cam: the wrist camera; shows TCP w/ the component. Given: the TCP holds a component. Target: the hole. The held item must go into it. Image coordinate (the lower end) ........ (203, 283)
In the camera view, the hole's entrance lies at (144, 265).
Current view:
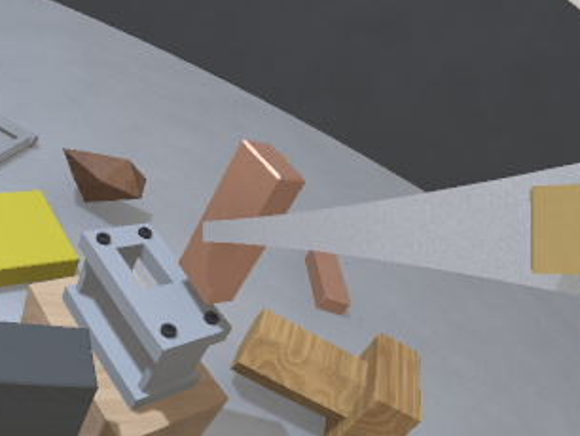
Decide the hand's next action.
Twist the component 6° counterclockwise, as seen from its top. Move the component 20.4 mm left and 2.1 mm away from the camera. Then guide it straight in.
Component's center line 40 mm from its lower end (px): (259, 185)
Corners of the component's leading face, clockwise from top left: (180, 266), (202, 264), (228, 301), (205, 304)
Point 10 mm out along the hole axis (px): (153, 243)
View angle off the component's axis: 54°
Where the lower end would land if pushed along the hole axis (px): (197, 295)
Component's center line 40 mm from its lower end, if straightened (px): (256, 186)
